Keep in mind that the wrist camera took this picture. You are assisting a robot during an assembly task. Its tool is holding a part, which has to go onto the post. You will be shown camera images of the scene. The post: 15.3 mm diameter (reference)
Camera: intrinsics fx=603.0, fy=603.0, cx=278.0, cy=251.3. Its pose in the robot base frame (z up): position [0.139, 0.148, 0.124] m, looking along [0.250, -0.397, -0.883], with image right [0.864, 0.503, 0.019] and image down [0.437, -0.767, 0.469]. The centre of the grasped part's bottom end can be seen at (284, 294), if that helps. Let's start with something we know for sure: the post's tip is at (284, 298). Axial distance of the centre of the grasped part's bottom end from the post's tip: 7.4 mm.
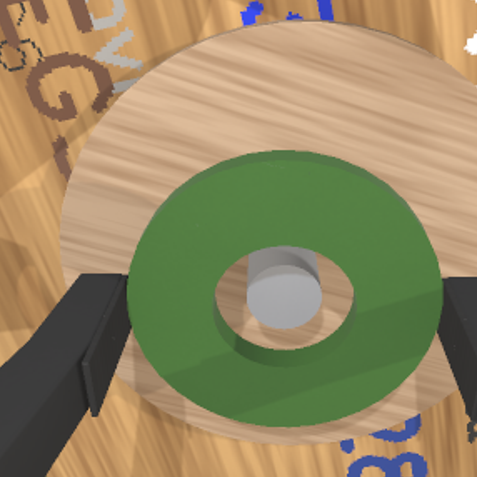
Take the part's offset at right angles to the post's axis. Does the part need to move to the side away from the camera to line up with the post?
Yes

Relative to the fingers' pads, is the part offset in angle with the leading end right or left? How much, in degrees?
0°

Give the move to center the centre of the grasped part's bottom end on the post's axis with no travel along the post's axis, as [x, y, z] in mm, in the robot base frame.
[3.0, -4.7, 0.0]

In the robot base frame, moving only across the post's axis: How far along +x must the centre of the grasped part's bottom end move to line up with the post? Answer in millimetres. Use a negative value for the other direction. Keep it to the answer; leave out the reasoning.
3

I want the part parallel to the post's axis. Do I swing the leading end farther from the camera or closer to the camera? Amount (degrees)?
0°

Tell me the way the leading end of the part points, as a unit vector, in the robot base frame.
[0.02, 0.01, -1.00]

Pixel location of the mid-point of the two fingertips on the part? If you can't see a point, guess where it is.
(284, 299)

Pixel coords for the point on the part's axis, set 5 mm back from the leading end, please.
(284, 308)

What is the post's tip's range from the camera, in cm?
12.3 cm

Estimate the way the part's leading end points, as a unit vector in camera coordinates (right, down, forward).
[0.01, -0.47, 0.88]

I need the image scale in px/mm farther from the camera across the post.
4.2

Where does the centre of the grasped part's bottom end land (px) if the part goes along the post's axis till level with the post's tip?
(283, 274)
